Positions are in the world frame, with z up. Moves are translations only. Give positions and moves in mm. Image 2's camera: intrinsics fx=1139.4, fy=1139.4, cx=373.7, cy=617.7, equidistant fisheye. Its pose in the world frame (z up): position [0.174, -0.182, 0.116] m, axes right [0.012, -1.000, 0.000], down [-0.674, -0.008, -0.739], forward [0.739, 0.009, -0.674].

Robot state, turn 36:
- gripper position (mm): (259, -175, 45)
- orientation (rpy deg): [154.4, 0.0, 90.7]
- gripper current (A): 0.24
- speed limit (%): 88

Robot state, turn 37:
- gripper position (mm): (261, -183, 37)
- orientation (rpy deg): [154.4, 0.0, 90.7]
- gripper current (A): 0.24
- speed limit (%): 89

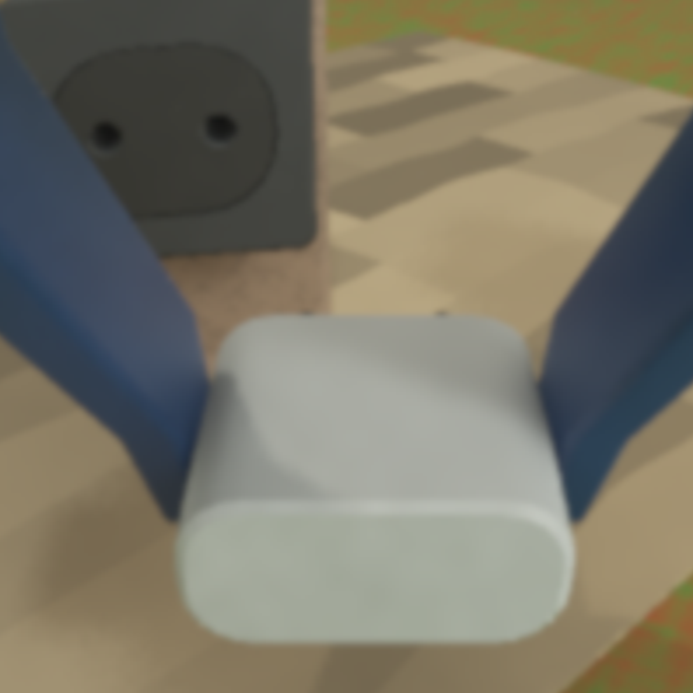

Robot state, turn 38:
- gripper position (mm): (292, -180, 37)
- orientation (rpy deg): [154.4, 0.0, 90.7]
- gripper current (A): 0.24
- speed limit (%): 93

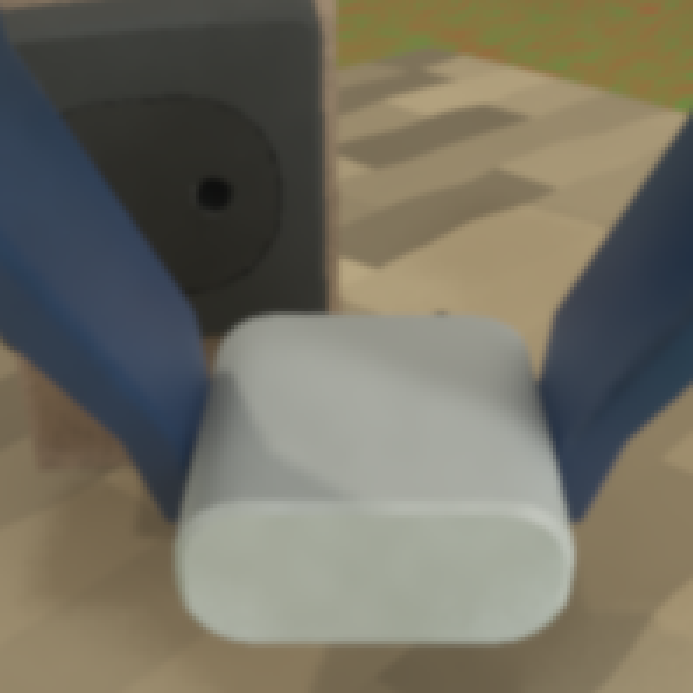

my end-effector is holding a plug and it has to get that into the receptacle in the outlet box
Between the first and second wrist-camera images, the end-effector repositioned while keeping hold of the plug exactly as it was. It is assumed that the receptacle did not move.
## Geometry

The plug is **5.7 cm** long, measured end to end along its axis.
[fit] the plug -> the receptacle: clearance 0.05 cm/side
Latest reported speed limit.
93%
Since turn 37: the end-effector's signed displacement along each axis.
(31, 3, 0)
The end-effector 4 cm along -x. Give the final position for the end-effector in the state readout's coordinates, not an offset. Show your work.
Now at (292, -180, 37)
Move by (-40, 0, 0)
x: 292 - 40 = 252
y: -180 + 0 = -180
z: 37 + 0 = 37
=> (252, -180, 37)
